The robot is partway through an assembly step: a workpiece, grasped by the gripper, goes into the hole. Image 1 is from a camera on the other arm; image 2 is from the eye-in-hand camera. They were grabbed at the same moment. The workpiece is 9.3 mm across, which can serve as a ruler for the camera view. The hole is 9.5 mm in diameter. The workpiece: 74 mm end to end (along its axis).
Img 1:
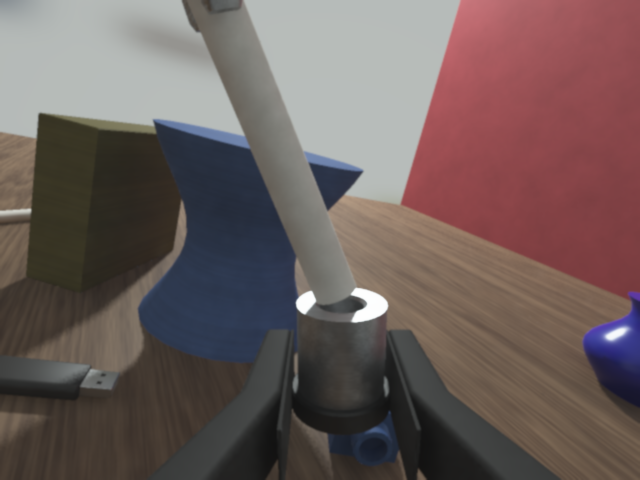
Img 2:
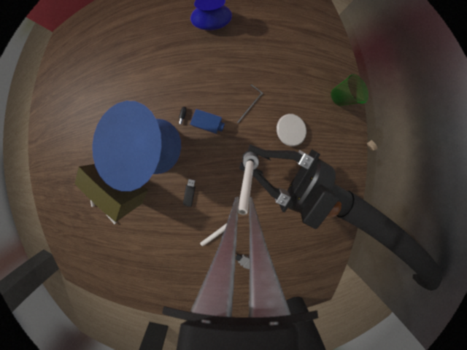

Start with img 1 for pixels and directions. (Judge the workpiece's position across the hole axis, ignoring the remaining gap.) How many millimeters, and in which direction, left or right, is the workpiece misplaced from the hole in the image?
1 mm, left
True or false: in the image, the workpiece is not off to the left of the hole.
False
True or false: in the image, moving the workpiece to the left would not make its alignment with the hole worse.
False
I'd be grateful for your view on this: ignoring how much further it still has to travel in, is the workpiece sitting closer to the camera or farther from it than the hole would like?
farther
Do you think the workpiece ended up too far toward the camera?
No
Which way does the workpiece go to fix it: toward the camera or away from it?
Toward the camera, 1 mm.
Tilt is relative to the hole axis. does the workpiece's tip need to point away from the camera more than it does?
no
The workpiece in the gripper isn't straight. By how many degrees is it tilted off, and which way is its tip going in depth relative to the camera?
3.8°, tip away from the camera
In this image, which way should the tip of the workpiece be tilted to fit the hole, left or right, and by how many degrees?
Left, 21.2 degrees
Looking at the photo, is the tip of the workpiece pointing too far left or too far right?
It's pointing too far right.
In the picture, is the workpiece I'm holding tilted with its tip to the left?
No
